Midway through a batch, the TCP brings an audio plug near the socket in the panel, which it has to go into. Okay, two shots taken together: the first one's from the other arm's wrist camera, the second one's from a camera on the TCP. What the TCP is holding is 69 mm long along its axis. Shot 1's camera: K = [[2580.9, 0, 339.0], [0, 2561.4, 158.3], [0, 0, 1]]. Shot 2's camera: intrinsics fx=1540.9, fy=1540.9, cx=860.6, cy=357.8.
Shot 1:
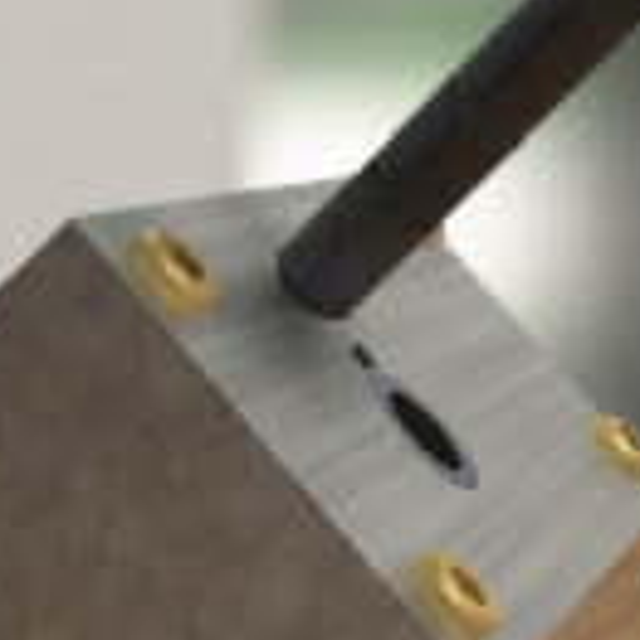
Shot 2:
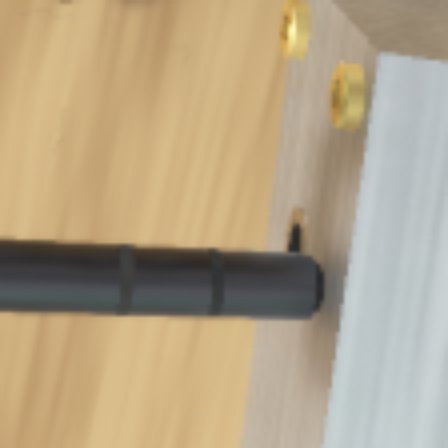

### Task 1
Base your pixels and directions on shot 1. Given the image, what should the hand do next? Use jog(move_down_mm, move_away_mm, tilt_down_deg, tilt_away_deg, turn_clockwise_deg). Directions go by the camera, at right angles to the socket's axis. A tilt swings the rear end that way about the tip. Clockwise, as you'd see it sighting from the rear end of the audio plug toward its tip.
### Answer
jog(11.9, 0.2, 2, -1, 0)
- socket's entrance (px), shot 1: (424, 430)
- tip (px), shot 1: (302, 294)
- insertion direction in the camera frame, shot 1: [-0.71, 0.67, 0.22]
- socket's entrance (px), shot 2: (295, 255)
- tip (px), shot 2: (317, 287)
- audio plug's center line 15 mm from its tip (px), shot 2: (145, 281)
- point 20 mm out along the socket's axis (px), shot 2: (74, 240)
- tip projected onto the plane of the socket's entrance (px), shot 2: (320, 287)
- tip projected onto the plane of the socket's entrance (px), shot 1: (300, 296)
